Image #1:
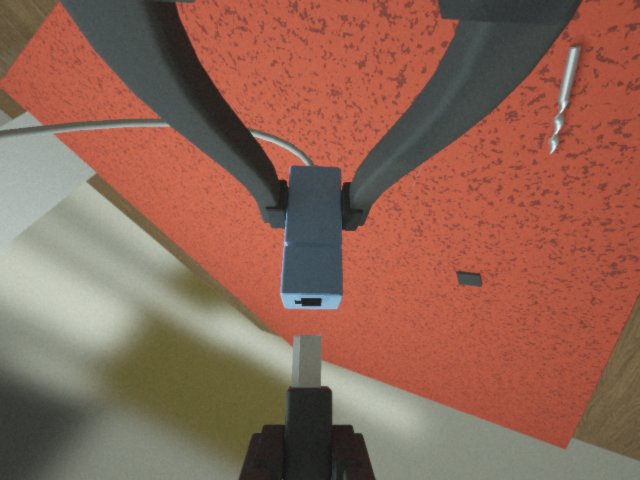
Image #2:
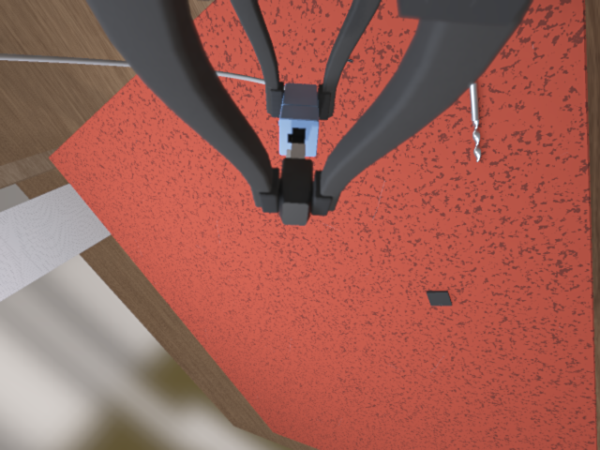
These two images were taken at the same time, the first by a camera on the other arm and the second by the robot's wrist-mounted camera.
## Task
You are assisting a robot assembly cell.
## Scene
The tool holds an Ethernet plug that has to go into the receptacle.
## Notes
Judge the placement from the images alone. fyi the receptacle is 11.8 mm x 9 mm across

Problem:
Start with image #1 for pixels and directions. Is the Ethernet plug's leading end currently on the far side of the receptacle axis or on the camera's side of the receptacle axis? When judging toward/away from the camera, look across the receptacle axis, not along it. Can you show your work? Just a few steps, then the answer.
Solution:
Image #1: leading end at (310, 336), receptacle at (311, 302)
Image #2: leading end at (298, 154), receptacle at (298, 138)
Let g be the gap along the axis, d the offset away from image #1's camera, and s the offset to the right in image #1
s ≈ 0.1 mm
In image #1 it looks 10.9 mm out along the axis: 0.97 g + 0.23 d = 10.9
In image #2 it looks 7.0 mm out along the axis: 0.47 g + 0.88 d - 0.02 s = 7.0
Solving: g = 10.7 mm, d = 2.2 mm
So: Far side
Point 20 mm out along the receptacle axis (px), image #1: (309, 366)
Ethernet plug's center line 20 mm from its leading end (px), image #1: (308, 405)
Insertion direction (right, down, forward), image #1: [0.01, -0.91, 0.42]
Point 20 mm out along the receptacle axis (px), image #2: (297, 160)
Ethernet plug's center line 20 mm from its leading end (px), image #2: (296, 179)
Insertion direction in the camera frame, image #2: [0.01, -0.71, 0.70]
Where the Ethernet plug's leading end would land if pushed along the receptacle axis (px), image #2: (298, 142)
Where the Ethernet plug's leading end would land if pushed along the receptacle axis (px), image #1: (311, 304)
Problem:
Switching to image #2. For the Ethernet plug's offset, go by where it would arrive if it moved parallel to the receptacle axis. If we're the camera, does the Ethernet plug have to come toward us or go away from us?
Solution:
toward us
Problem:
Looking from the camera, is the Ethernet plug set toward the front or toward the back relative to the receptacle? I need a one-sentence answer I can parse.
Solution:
It is set toward the back.
